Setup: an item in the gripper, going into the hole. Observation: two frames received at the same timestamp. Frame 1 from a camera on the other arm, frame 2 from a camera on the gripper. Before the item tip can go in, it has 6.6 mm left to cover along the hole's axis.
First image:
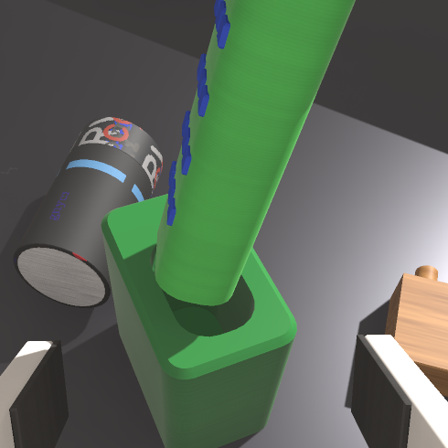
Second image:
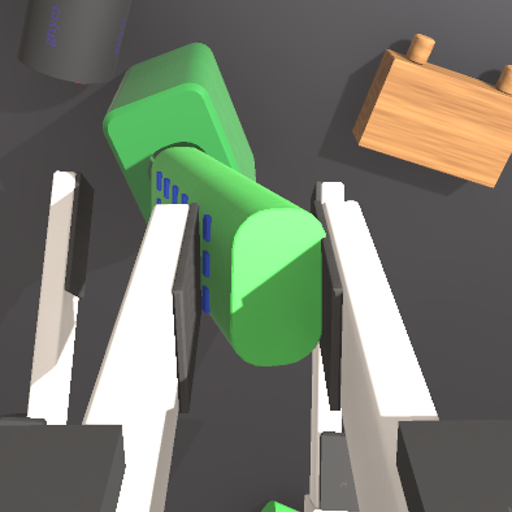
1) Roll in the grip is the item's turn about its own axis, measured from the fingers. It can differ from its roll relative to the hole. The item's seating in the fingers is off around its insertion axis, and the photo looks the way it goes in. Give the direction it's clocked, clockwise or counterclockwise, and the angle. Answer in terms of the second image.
clockwise, 2.8°
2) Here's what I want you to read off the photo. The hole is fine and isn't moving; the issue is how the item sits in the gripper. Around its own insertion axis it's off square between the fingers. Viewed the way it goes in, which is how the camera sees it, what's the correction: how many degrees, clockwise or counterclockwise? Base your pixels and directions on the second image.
2.8 degrees counterclockwise
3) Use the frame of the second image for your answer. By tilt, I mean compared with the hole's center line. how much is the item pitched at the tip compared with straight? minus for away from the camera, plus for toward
-15.5°
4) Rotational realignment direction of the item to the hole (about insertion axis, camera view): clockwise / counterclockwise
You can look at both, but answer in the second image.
counterclockwise
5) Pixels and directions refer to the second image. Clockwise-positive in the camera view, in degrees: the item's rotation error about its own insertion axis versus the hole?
24.0°
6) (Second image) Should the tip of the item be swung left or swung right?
It should be swung right.
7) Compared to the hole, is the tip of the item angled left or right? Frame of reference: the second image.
Left.
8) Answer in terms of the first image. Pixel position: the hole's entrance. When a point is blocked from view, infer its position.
(201, 280)
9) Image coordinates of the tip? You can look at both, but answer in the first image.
(193, 261)
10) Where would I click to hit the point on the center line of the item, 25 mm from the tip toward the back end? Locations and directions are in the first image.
(225, 169)
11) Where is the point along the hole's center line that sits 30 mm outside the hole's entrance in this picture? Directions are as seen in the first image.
(205, 192)
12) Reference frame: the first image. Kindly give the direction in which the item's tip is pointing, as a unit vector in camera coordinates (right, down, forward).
[-0.26, 0.69, 0.67]
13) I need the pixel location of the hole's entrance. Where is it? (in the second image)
(188, 189)
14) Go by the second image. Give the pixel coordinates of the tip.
(180, 196)
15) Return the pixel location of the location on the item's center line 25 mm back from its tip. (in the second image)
(198, 212)
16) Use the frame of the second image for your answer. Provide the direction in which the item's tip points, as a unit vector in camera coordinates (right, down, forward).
[-0.26, -0.17, 0.95]
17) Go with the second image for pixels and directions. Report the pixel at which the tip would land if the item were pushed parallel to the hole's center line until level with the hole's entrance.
(182, 187)
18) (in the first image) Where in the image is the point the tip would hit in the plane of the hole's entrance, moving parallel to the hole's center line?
(193, 278)
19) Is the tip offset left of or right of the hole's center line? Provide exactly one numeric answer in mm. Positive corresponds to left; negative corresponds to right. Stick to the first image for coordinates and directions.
2.0
